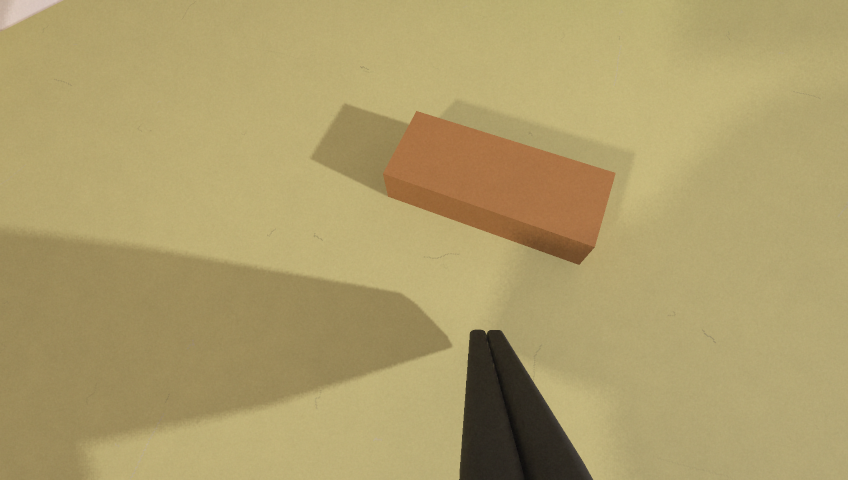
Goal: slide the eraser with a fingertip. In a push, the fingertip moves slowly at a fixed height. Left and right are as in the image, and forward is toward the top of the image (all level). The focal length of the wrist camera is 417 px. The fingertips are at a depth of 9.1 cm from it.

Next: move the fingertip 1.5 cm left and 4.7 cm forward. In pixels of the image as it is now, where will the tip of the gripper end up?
[417, 166]

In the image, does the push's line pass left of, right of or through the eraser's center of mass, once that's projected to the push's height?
Left of it

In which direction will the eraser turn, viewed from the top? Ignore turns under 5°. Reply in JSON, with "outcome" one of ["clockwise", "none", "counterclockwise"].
{"outcome": "clockwise"}
